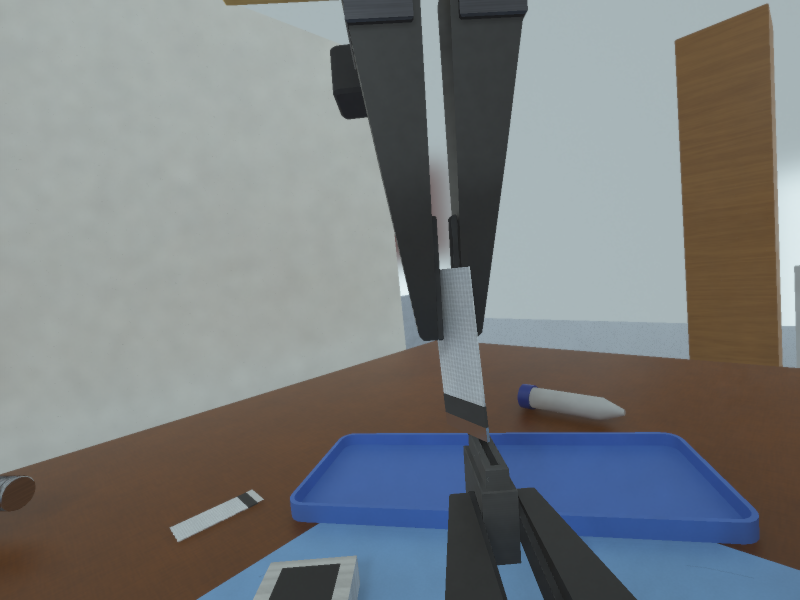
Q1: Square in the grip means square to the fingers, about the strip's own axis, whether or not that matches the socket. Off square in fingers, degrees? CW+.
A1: -29.8°
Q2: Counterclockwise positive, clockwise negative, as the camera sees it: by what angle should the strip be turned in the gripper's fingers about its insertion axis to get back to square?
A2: -29.8°
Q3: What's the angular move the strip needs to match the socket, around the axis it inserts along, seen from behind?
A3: 29.7 degrees clockwise
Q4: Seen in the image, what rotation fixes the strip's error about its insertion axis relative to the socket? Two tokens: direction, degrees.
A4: clockwise 29.7
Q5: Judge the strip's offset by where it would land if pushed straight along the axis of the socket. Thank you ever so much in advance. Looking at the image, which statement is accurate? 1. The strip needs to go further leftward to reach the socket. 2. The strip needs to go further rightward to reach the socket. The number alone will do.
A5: 2
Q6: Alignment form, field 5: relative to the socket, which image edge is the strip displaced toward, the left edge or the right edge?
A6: Left edge
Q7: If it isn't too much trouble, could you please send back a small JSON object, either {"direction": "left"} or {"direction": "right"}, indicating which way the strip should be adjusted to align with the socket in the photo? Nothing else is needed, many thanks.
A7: {"direction": "right"}
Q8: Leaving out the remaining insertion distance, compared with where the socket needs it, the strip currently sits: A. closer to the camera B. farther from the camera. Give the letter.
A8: B
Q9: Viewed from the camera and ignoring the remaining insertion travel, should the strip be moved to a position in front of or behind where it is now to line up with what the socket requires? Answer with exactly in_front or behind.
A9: in_front
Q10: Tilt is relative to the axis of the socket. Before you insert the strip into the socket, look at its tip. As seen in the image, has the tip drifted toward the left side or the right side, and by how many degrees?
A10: The right side, 3.3 degrees
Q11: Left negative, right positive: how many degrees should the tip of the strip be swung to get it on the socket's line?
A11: -3.3°
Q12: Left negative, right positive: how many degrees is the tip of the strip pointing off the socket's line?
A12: 3.3°
